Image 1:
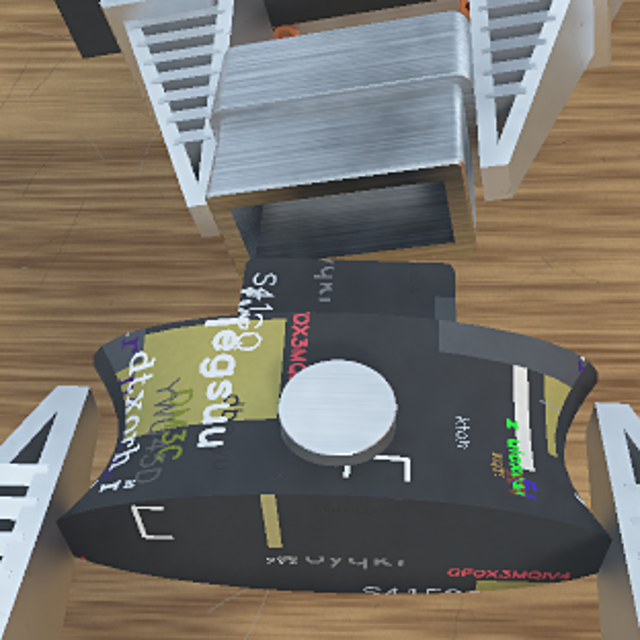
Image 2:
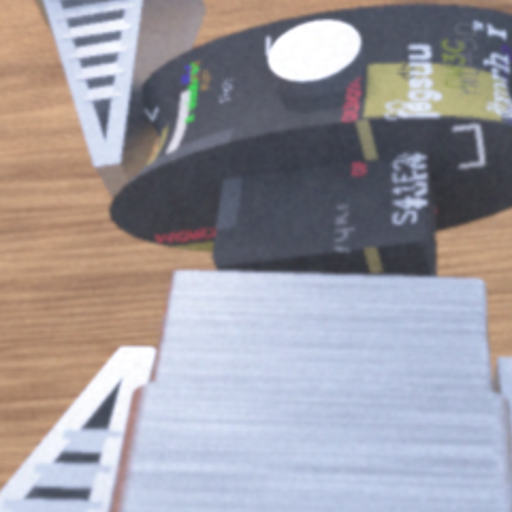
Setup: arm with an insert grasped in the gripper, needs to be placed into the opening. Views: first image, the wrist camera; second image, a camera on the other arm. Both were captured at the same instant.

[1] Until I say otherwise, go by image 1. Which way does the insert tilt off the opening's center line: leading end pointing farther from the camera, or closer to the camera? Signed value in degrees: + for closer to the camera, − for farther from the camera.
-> 0.4

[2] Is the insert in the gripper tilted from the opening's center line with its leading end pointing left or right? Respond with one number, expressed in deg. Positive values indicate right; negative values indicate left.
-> -0.2

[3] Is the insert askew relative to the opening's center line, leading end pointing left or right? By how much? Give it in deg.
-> left, 0.2 deg

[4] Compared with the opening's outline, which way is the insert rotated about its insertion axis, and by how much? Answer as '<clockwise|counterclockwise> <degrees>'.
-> clockwise 12.0

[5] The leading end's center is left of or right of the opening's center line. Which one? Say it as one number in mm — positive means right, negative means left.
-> 1.4

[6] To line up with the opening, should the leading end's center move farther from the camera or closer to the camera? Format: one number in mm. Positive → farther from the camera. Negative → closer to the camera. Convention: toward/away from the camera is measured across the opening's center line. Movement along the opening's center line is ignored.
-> -1.9

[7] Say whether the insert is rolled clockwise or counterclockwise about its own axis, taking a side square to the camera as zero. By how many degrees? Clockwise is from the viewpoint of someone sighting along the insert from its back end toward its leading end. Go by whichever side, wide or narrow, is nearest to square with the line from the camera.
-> counterclockwise, 2.8 deg

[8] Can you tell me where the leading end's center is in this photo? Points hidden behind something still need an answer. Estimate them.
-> (350, 282)

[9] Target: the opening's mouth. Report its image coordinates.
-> (343, 225)

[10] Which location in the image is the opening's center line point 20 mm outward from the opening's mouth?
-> (334, 346)

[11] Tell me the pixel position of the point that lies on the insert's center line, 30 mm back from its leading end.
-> (338, 491)

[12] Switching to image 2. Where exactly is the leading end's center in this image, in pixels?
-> (325, 277)

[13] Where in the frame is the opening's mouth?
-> (329, 320)

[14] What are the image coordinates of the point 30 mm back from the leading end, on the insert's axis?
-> (335, 108)

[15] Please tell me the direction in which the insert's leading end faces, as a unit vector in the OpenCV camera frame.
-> [-0.02, 0.79, -0.61]

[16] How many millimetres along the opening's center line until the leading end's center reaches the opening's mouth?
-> 8.0 mm

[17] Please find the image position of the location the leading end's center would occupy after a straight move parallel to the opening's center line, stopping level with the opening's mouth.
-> (321, 332)

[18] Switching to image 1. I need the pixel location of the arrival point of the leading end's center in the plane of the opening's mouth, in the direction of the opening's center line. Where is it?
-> (353, 237)

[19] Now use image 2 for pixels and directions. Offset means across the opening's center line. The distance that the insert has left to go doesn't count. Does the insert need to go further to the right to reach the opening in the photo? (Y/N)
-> Y

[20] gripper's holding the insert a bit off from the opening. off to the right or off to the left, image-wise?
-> to the left
